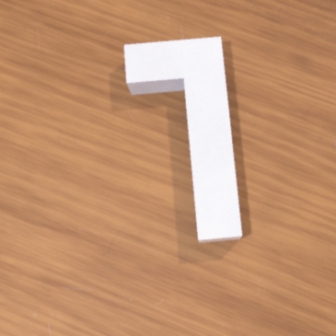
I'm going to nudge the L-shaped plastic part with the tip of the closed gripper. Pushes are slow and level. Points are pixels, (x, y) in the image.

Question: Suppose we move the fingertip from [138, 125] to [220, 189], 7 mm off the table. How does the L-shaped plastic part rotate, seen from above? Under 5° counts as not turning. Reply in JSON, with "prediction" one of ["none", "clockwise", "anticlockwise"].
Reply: {"prediction": "anticlockwise"}

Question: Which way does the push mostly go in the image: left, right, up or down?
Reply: right
